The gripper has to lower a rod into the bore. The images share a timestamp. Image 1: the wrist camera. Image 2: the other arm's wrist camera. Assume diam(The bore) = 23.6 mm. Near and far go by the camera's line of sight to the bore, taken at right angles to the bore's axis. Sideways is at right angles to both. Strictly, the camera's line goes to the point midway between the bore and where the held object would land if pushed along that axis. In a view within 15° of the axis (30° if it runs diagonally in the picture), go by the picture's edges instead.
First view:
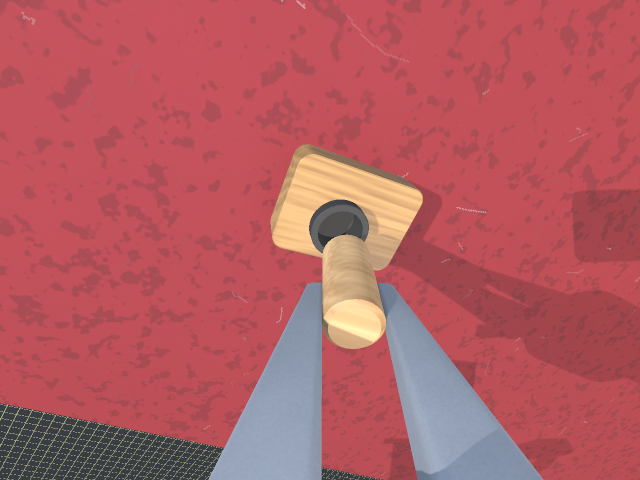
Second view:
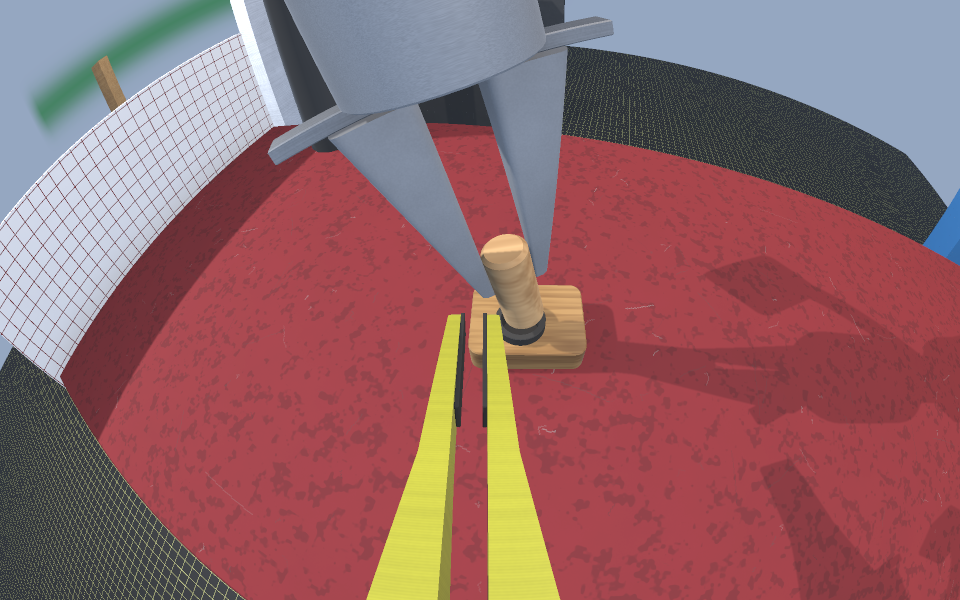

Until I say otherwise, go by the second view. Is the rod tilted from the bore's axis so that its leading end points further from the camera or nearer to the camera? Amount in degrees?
further, 1°
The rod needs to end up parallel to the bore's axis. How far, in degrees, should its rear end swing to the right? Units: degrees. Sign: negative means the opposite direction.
11
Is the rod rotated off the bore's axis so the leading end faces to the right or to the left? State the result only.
right
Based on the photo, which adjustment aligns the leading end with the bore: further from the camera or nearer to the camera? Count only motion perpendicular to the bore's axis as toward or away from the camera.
further
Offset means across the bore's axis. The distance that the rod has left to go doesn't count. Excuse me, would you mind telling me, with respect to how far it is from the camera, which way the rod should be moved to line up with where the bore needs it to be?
Farther from the camera
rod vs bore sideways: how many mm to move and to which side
2.1 mm, left
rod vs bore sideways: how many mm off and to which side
2.1 mm, right
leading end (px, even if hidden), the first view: (345, 253)
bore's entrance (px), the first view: (340, 232)
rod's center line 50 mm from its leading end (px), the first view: (353, 322)
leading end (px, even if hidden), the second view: (524, 313)
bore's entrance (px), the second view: (520, 318)
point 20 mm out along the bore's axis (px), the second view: (520, 297)
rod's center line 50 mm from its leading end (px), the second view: (504, 253)
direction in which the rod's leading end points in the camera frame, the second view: [0.26, 0.60, 0.76]
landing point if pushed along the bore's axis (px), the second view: (523, 325)
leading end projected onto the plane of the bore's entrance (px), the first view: (340, 241)
